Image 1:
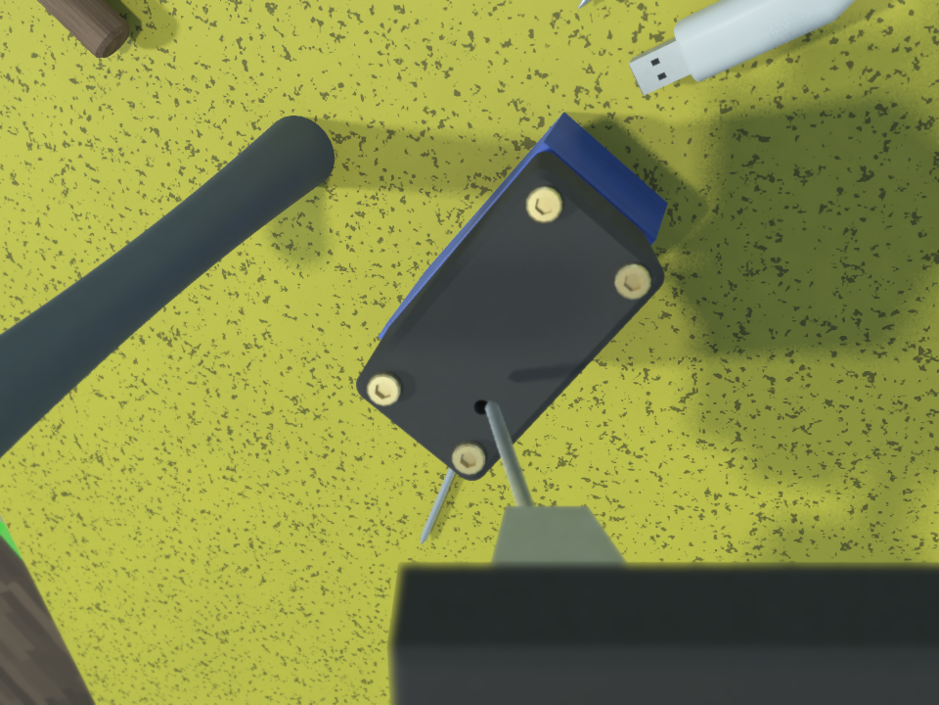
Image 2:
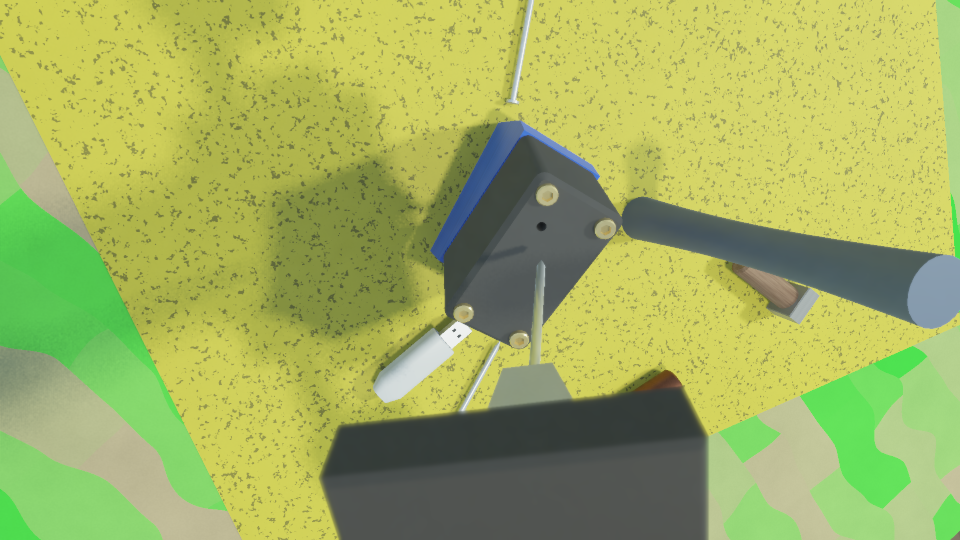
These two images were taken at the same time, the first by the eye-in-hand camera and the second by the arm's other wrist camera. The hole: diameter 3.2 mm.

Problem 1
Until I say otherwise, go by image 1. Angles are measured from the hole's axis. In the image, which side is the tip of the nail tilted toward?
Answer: Left
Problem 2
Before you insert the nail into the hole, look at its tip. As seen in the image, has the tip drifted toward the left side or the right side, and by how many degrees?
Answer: The left side, 10.5 degrees
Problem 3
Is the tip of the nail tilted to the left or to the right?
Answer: The tip is tilted to the left.
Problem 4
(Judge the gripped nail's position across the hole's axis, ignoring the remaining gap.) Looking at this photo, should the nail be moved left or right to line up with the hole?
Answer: It should be moved left.
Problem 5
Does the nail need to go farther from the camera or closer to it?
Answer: Farther from the camera, by 5.9 mm.
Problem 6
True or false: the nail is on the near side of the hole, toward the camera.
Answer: True
